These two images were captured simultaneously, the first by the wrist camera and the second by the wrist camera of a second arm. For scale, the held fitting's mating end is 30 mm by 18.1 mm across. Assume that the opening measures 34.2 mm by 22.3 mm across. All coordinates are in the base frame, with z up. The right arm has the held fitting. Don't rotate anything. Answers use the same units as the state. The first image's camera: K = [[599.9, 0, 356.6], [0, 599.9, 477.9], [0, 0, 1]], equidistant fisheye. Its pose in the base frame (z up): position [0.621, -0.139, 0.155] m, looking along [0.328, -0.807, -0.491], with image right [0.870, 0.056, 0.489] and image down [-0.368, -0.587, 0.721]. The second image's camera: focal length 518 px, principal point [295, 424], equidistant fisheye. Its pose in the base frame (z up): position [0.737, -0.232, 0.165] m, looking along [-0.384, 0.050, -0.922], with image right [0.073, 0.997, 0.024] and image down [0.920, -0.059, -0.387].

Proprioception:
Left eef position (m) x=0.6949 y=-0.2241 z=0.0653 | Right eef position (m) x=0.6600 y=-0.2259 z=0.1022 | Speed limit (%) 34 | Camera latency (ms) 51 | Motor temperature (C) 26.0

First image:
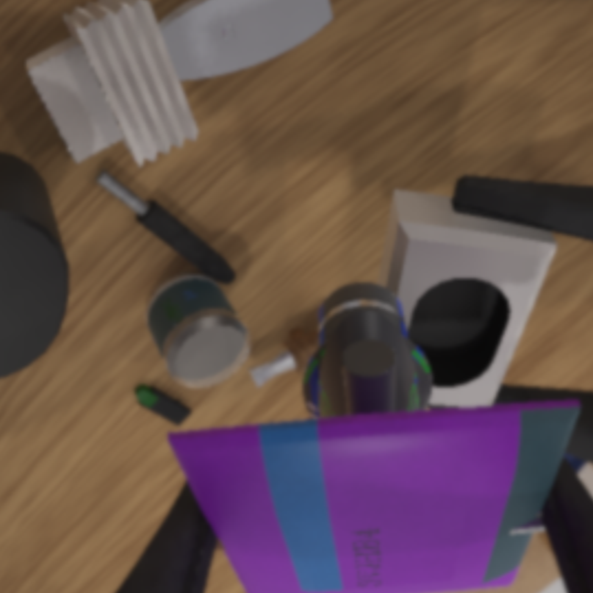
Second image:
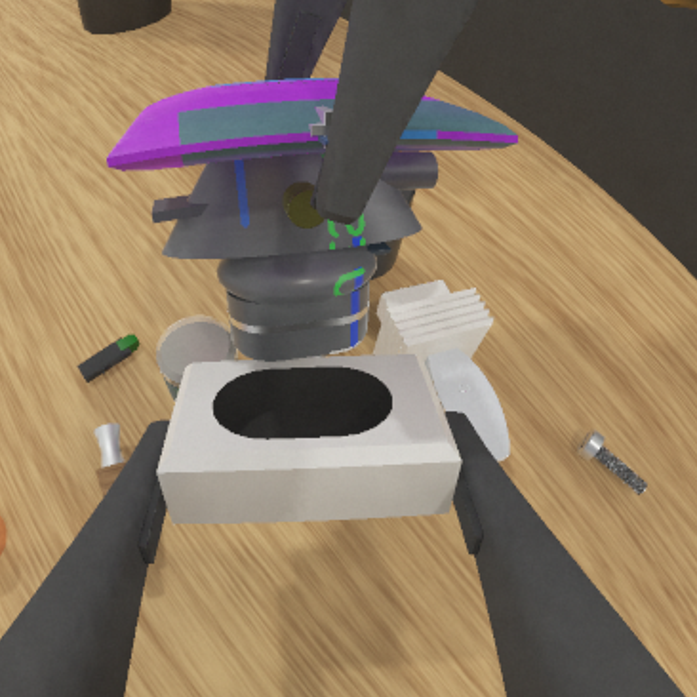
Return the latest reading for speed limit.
34%
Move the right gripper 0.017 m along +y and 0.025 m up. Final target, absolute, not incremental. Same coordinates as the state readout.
x=0.6600 y=-0.2089 z=0.1272
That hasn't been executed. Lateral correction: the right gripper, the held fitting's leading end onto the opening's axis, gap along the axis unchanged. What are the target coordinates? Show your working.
Now at x=0.6600 y=-0.2259 z=0.1022
Move by x=0.0188 y=-0.0014 z=0.0101
x: 0.6600 + 0.0188 = 0.6788
y: -0.2259 - 0.0014 = -0.2273
z: 0.1022 + 0.0101 = 0.1123
Answer: x=0.6788 y=-0.2273 z=0.1123
